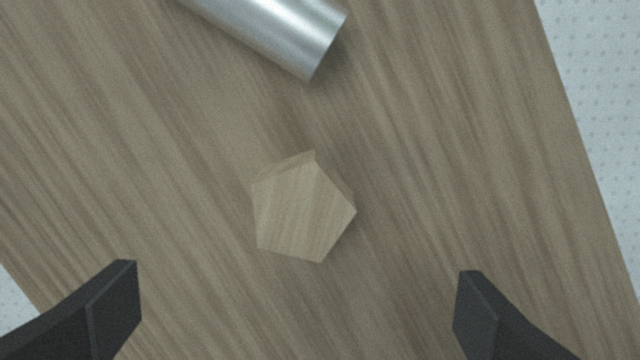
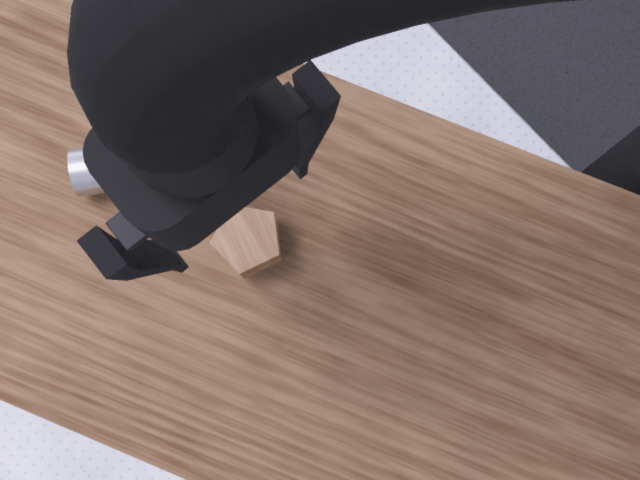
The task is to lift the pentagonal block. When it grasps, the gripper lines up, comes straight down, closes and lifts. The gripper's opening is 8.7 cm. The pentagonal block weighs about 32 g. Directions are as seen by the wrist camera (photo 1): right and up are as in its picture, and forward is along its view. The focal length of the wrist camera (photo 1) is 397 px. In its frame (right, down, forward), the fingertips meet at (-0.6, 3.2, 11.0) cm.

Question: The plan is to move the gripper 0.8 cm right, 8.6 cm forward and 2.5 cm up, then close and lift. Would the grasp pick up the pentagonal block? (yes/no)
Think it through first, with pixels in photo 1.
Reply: Open fingertips: (234, 191) and (411, 197)
Their height above the table: 1.8 cm
Way in: clear.
The fingers overlap it by 1.5 cm from their tips.
Width at the pads: 4.7 cm
Once gripped, the pads press on it head-on.
Weight: about 32 g
Center of mass: (301, 203), 0.6 cm horizontally from the middle of where it's gripped
The pads can hold that.
Answer: yes

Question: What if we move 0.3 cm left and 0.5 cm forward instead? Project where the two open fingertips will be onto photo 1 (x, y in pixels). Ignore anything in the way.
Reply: (136, 285) and (438, 294)

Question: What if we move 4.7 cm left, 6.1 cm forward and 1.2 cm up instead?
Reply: (94, 222) and (297, 228)

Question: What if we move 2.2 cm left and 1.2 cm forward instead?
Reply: (86, 279) and (371, 288)

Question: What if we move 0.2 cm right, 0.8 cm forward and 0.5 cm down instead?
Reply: (160, 299) and (454, 308)

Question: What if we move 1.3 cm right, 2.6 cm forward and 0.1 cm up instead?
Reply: (212, 266) and (466, 274)

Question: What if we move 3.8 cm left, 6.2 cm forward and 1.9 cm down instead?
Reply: (117, 295) and (318, 301)

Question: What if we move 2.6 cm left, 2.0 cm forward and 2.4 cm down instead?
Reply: (89, 348) and (355, 356)
